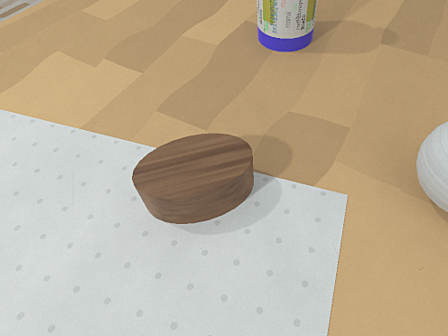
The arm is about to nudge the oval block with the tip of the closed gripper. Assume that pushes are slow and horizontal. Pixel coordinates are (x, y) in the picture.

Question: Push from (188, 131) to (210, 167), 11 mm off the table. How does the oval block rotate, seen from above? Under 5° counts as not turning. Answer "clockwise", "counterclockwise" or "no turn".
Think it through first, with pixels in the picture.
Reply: In the picture, it goes mostly down.
The center of mass is at (197, 177). Projected to the push's height, it's at (199, 182).
The push's line passes right of the center of mass.
Pushing down, right of the center of mass, turns it clockwise.
Answer: clockwise
